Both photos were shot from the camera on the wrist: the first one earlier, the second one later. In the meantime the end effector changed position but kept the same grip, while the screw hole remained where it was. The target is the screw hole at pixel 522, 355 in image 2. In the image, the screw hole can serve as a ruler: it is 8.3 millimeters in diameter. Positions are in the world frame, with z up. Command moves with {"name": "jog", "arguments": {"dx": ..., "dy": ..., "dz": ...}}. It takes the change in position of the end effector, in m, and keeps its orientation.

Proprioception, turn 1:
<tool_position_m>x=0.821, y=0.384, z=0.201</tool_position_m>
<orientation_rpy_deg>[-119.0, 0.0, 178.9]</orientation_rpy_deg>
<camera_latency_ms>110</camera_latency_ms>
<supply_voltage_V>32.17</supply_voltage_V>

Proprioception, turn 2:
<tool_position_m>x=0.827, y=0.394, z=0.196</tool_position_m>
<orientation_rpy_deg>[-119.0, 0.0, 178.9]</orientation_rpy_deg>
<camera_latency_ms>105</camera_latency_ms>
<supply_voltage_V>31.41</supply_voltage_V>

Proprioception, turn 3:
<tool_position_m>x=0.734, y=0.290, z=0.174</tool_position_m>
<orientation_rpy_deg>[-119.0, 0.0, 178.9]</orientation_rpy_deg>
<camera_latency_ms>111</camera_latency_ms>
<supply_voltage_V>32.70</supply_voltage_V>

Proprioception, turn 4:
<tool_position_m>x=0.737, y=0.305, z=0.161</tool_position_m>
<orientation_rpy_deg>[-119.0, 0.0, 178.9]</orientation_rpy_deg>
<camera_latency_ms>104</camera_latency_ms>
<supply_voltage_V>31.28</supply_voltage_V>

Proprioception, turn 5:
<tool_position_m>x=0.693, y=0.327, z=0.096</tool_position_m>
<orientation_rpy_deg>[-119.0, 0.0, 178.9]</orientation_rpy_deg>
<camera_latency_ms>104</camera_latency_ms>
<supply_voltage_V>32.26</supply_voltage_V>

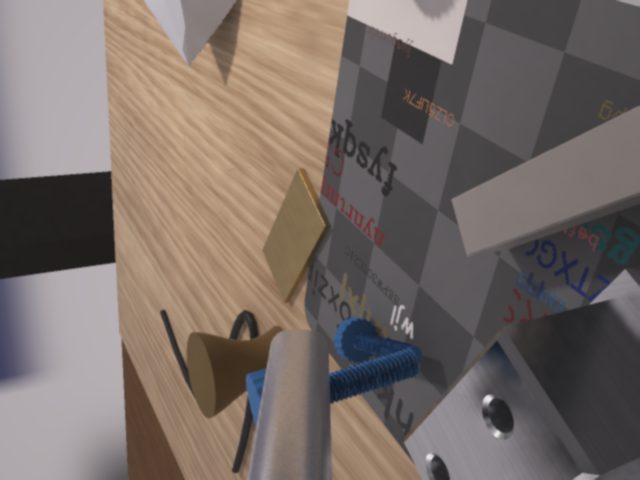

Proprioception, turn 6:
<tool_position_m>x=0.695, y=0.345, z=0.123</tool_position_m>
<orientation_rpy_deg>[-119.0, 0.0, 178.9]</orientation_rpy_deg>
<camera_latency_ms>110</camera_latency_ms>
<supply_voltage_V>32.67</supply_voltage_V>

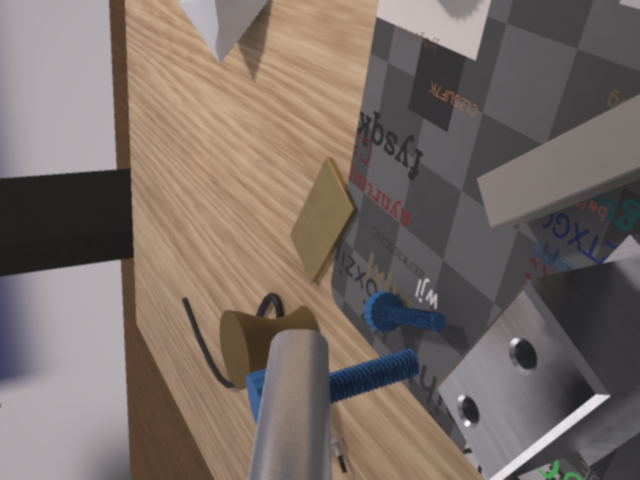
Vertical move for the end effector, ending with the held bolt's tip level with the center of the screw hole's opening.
{"name": "jog", "arguments": {"dx": 0.000, "dy": 0.000, "dz": -0.028}}
